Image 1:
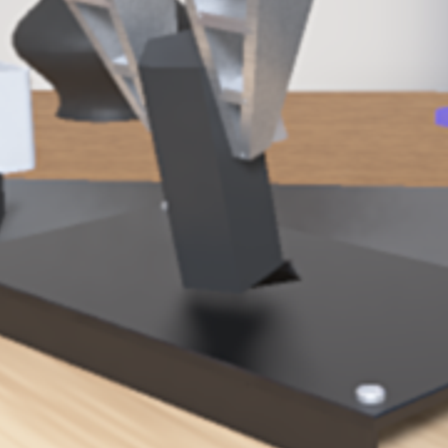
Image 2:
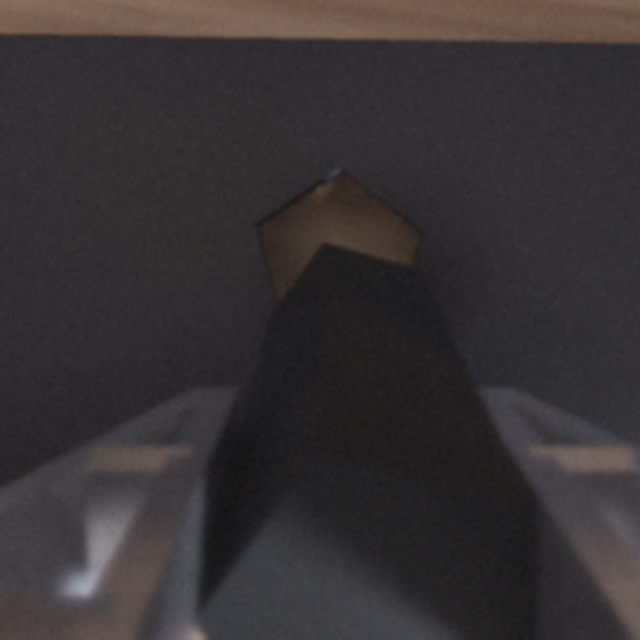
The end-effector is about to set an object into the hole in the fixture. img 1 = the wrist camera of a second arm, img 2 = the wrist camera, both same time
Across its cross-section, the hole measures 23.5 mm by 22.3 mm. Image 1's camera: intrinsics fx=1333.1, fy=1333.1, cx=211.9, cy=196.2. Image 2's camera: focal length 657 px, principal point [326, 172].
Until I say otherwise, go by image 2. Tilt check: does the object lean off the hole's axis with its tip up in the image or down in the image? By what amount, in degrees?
Up, 16°
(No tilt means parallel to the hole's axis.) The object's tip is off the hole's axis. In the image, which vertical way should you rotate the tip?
Down
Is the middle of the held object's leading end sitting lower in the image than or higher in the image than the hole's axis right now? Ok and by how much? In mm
Lower, 8 mm
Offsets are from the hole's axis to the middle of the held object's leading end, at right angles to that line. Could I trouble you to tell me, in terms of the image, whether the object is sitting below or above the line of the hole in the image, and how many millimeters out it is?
Below, 8 mm
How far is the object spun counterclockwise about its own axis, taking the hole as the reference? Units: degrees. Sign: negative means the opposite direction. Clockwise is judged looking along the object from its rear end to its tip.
21
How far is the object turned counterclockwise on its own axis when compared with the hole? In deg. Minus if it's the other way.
21
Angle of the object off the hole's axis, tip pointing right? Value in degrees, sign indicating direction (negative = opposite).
-4
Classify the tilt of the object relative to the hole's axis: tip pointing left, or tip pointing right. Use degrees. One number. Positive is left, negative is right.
4
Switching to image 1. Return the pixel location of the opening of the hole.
[250, 272]
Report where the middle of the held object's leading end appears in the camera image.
[230, 267]
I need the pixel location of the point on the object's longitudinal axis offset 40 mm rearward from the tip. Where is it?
[197, 92]
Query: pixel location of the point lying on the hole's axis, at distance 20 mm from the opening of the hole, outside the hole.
[248, 181]
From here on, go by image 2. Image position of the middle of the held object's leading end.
[351, 318]
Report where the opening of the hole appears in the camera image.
[336, 257]
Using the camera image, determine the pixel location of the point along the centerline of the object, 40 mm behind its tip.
[371, 513]
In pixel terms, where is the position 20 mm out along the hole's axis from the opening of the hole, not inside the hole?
[325, 254]
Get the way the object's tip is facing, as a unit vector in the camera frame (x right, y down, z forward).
[0.00, -0.14, 0.99]
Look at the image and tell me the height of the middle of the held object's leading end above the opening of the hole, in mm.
4 mm
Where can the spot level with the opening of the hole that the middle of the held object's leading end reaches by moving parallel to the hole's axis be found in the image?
[352, 316]
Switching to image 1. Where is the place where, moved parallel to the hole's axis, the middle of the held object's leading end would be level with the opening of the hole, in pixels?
[230, 283]
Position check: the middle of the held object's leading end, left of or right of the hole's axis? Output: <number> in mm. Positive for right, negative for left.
-4
